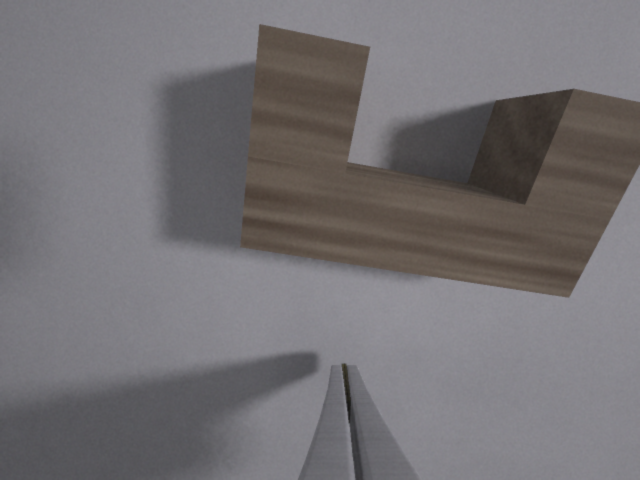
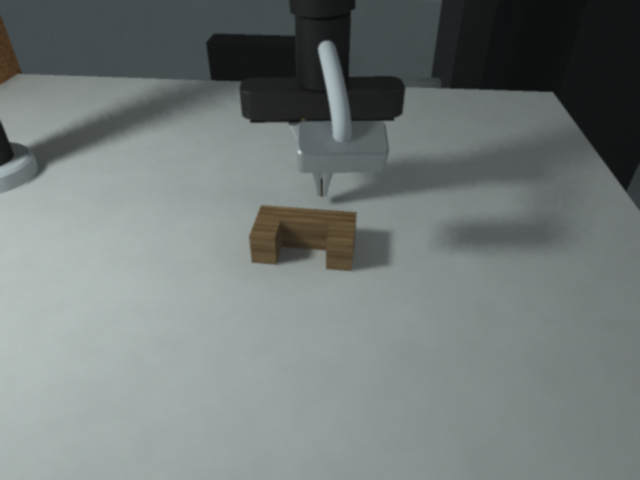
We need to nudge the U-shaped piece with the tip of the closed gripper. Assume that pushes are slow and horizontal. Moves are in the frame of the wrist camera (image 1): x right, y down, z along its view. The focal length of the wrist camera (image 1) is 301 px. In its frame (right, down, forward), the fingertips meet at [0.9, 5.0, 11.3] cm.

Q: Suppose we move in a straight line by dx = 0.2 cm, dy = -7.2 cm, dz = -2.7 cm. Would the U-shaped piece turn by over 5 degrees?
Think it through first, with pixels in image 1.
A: The push goes from [343, 374] to [359, 165].
In image 1, it goes mostly up.
The center of mass is at [414, 187].
The push's line passes left of the center of mass.
Pushing up, left of the center of mass, turns it clockwise.
Answer: Yes
